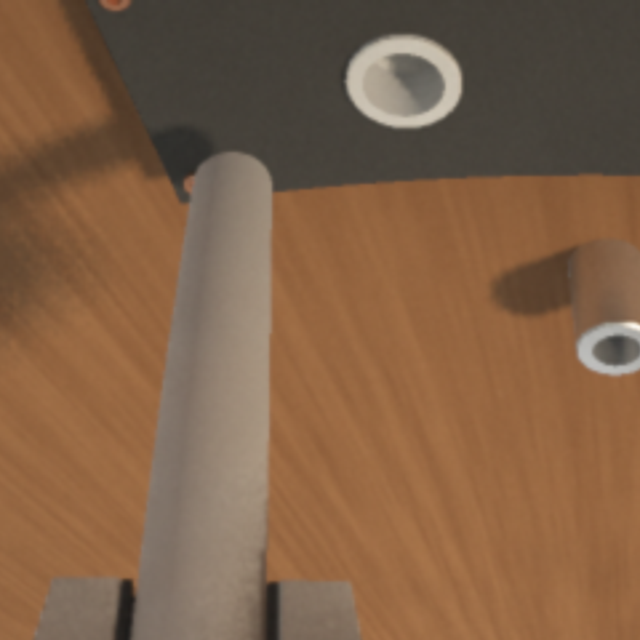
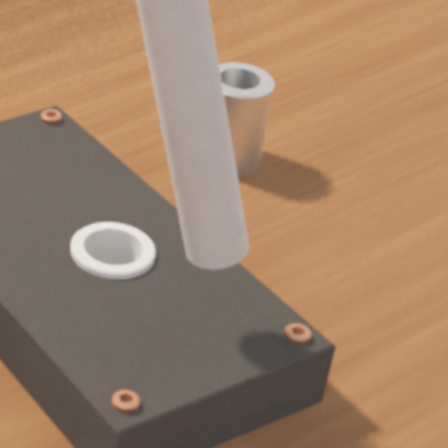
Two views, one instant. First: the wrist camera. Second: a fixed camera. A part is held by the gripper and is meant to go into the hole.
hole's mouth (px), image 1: (403, 85)
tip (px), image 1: (232, 186)
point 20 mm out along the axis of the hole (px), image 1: (401, 162)
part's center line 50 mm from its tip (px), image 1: (216, 385)
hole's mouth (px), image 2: (113, 246)
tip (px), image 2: (217, 249)
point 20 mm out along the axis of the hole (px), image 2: (122, 172)
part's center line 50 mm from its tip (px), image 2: (178, 34)
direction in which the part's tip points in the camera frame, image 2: [0.27, 0.82, 0.51]
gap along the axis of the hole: 16.8 mm
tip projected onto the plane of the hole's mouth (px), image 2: (206, 313)
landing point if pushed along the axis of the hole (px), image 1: (245, 122)
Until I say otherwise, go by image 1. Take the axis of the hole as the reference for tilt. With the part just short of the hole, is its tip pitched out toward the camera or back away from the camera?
Back away from the camera
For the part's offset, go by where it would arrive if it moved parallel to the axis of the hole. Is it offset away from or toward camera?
Away
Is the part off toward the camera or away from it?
away
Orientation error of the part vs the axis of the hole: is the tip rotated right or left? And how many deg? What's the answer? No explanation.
left, 5°
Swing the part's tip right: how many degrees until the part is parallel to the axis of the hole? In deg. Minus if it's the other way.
5
